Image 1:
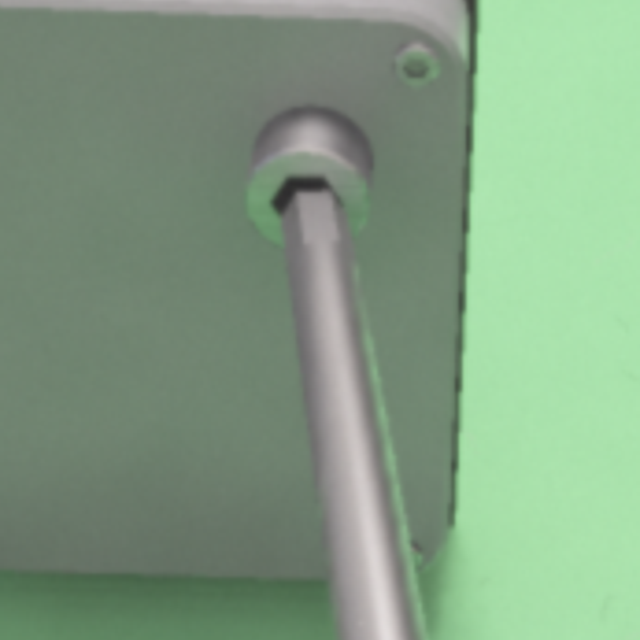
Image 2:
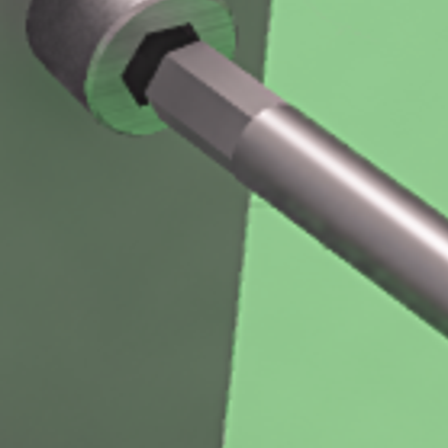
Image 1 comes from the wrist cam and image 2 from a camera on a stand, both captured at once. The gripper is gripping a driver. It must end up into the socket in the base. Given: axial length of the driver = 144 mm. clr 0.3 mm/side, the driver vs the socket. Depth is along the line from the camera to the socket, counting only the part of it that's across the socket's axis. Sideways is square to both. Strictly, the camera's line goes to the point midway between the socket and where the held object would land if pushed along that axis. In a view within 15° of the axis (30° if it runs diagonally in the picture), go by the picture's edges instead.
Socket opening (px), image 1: (306, 203)
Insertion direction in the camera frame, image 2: [-0.40, -0.48, 0.78]

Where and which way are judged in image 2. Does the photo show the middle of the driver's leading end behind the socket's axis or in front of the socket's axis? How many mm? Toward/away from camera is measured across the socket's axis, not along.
Behind, 1.2 mm

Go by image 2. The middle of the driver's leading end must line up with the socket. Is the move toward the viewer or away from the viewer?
Toward
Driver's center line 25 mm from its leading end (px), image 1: (336, 360)
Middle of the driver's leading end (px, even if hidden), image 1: (313, 214)
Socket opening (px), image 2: (164, 64)
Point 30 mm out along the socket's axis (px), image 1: (280, 379)
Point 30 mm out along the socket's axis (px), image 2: (396, 292)

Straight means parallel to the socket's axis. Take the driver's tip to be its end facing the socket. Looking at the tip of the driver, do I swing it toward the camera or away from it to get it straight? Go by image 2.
Away

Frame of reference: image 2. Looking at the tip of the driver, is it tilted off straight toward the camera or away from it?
Toward
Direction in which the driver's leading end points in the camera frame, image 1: [-0.15, -0.54, 0.83]
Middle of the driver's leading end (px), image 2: (176, 77)
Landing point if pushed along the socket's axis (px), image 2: (172, 72)
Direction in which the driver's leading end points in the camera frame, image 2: [-0.54, -0.45, 0.72]
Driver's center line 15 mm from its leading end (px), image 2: (315, 179)
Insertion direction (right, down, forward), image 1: [0.00, -0.53, 0.85]
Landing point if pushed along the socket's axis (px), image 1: (314, 211)

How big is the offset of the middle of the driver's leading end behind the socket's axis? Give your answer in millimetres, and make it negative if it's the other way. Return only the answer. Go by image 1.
+0.8
